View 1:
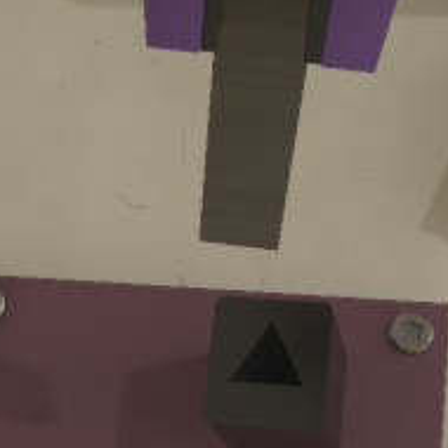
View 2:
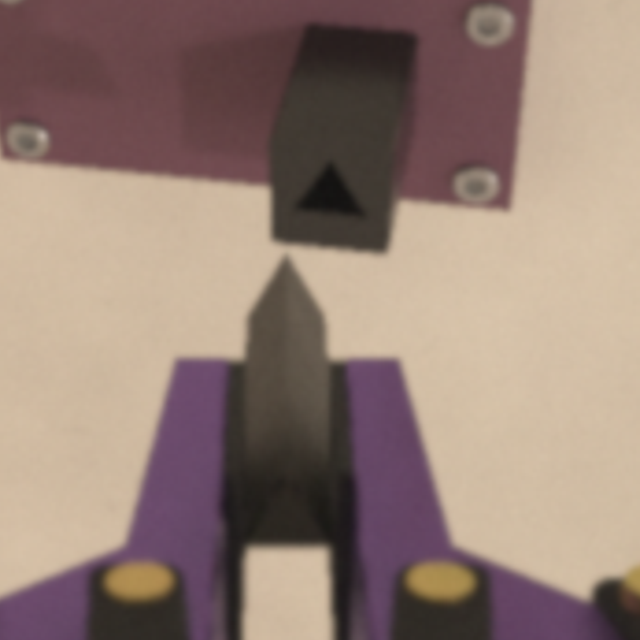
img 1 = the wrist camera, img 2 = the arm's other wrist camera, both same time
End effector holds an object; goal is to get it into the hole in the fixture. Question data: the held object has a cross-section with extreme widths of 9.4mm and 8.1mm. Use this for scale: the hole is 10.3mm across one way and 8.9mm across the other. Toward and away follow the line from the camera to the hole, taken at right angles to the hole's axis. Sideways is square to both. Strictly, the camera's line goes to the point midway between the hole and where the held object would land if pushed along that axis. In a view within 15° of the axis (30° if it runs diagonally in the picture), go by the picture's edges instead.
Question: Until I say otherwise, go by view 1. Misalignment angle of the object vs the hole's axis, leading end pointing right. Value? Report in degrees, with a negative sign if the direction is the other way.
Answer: -18

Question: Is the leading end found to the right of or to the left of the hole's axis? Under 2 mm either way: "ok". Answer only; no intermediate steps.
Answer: Right

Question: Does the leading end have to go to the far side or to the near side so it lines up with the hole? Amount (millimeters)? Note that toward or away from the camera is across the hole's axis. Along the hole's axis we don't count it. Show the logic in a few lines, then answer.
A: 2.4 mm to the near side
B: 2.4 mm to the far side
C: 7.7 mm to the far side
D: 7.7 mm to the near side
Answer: View 1: leading end at (240, 229), hole at (268, 362)
View 2: leading end at (286, 293), hole at (330, 195)
Let g be the gap along the axis, d the offset away from view 1's camera, and s the offset to the right in view 1
s ≈ 4.3 mm
In view 1 it looks 15.4 mm out along the axis: 0.26 g + 0.97 d - 0.04 s = 15.4
In view 2 it looks 12.2 mm out along the axis: 0.61 g - 0.59 d - 0.53 s = 12.2
Solving: g = 31.2 mm, d = 7.7 mm
So: D

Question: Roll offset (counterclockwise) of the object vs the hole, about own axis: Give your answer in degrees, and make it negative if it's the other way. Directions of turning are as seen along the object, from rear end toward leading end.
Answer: 1

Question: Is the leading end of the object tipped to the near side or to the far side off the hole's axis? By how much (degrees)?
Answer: Near side, 11 degrees
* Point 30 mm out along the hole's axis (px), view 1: (236, 304)
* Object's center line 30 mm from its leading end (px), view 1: (260, 59)
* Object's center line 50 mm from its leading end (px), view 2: (287, 502)
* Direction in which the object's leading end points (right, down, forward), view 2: [0.00, -0.43, 0.90]
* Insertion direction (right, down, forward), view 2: [0.18, -0.68, 0.71]
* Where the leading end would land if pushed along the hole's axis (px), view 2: (328, 140)
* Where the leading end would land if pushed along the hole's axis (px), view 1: (272, 299)

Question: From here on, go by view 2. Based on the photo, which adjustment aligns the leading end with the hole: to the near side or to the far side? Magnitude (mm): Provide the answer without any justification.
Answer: Far side, 8.7 mm
